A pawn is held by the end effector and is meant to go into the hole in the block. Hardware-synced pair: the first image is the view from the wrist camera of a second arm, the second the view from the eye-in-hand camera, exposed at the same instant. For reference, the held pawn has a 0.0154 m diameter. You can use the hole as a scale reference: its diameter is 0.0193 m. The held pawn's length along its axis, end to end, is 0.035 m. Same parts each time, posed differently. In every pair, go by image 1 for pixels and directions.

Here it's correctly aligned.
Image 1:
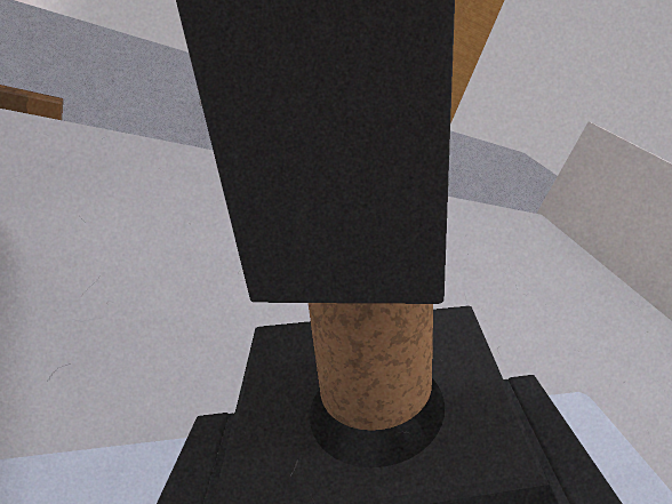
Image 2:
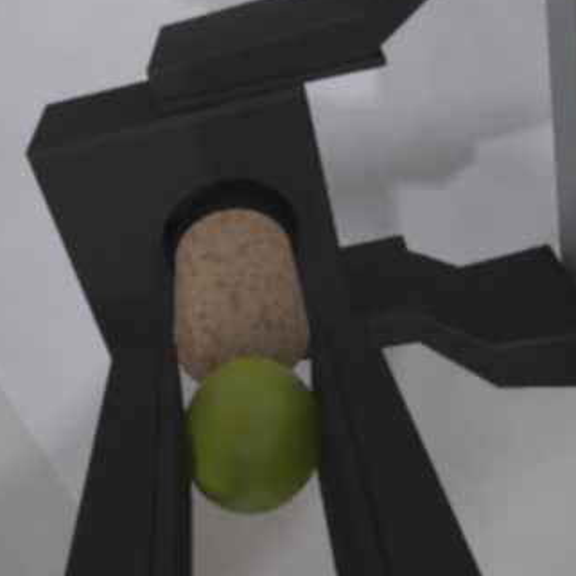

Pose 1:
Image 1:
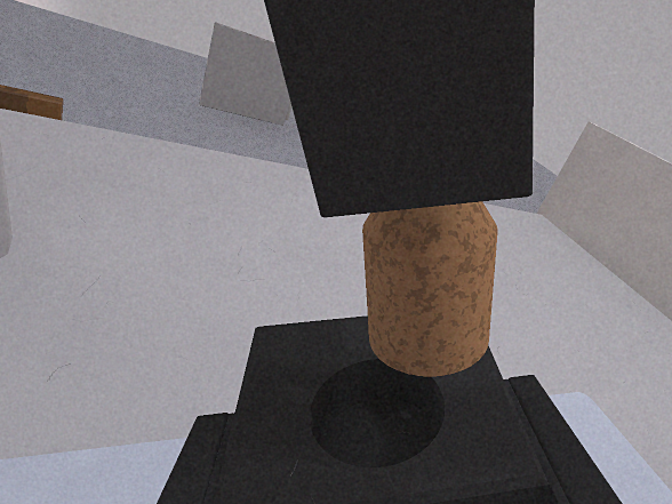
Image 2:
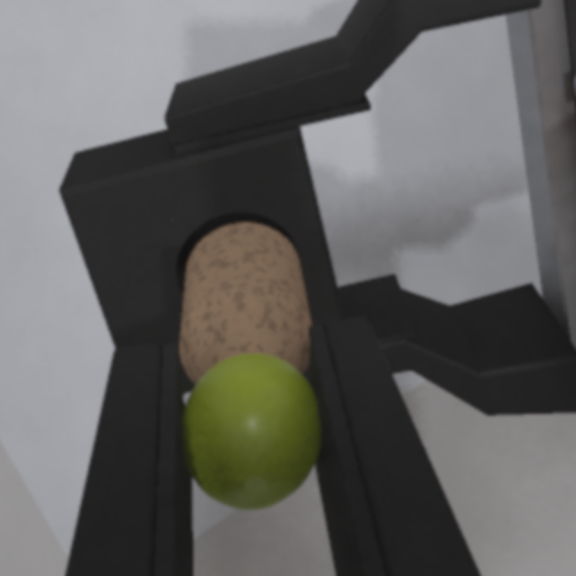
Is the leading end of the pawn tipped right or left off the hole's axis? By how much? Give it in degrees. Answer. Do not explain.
0°
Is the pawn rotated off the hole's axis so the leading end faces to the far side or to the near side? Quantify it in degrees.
near side, 2°
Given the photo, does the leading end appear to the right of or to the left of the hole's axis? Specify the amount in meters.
right, 0.0072 m
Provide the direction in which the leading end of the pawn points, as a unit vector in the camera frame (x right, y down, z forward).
[0.00, 0.90, 0.43]
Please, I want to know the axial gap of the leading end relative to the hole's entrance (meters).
0.0132 m

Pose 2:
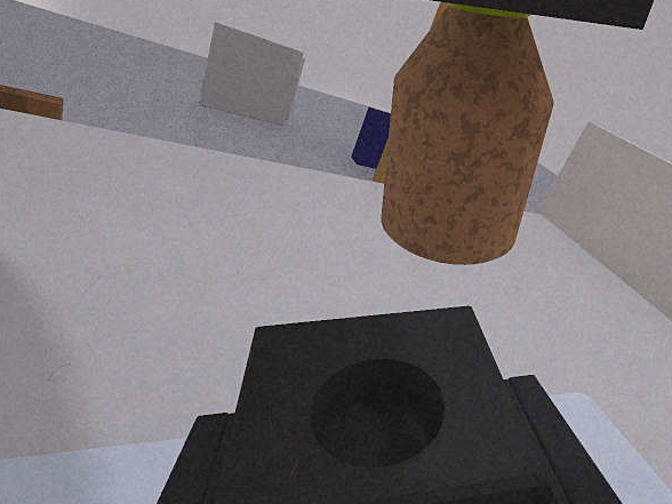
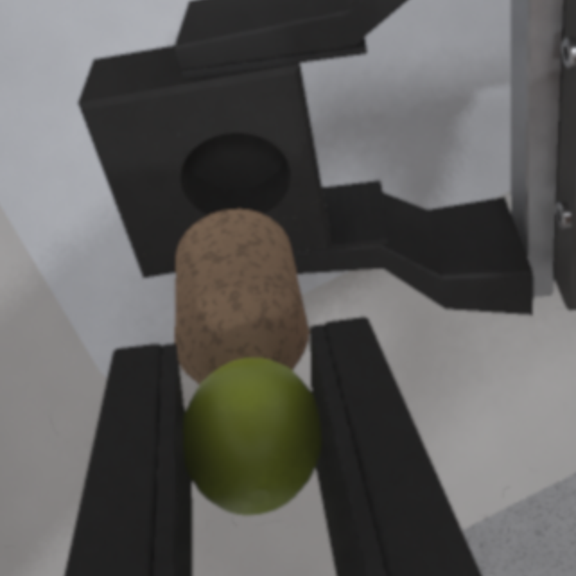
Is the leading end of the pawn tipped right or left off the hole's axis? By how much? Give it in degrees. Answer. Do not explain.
left, 7°
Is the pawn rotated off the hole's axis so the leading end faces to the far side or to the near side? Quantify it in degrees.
far side, 4°
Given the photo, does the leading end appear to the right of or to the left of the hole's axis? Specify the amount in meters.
right, 0.0092 m
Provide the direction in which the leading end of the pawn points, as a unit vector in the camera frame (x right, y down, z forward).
[-0.12, 0.84, 0.52]
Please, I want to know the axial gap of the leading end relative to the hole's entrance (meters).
0.0289 m

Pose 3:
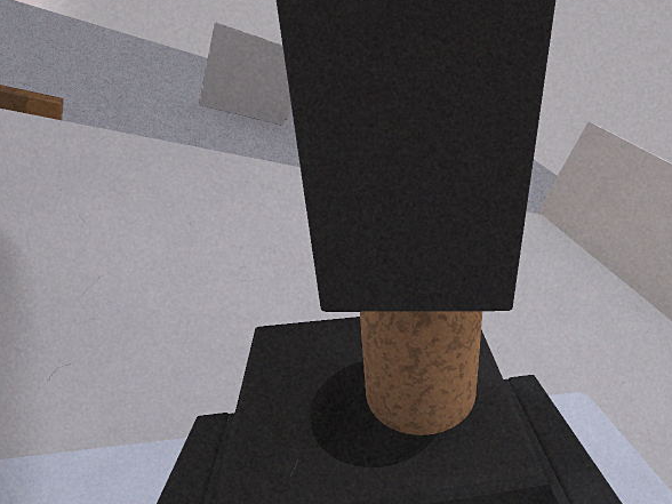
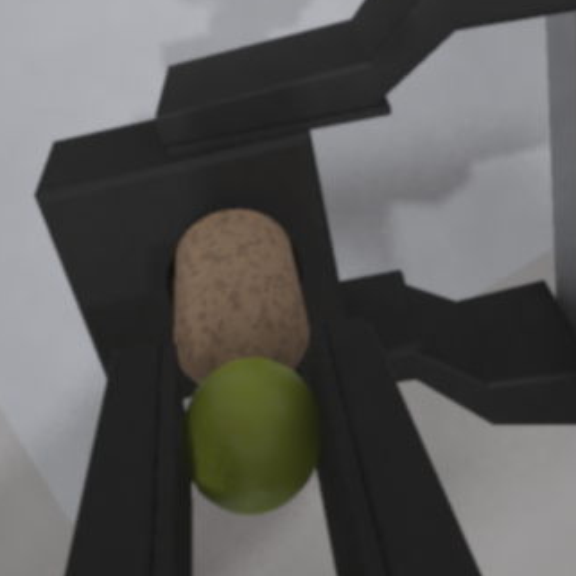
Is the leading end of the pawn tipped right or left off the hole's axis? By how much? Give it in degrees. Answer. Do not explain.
0°
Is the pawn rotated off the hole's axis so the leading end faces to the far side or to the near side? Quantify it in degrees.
0°
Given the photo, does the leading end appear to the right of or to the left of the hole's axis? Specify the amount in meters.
right, 0.0062 m
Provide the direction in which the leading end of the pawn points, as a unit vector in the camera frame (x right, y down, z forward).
[0.00, 0.88, 0.47]
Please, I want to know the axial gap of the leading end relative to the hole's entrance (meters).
0.0030 m

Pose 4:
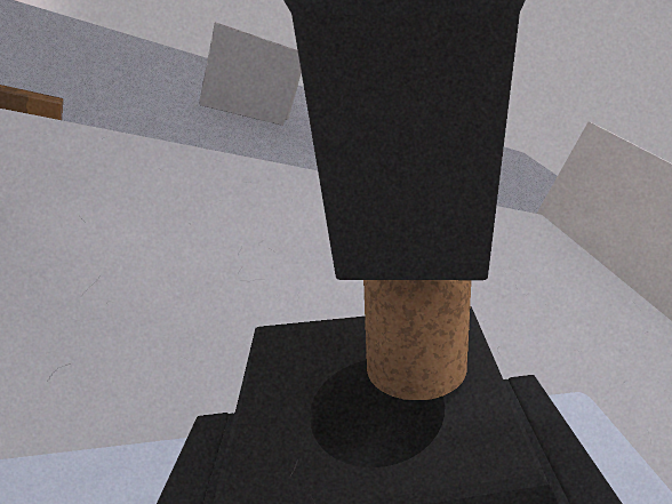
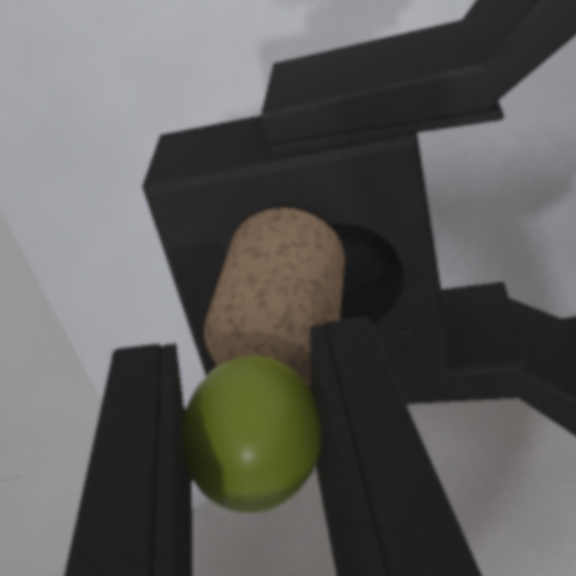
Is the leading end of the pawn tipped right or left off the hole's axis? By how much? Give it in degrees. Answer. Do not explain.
left, 1°
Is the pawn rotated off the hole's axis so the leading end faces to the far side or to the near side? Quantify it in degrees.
near side, 7°
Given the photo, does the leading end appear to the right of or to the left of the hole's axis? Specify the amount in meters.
right, 0.0060 m
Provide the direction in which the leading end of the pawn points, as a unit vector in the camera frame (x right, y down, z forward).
[-0.01, 0.94, 0.35]
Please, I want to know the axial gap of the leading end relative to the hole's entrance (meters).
0.0011 m
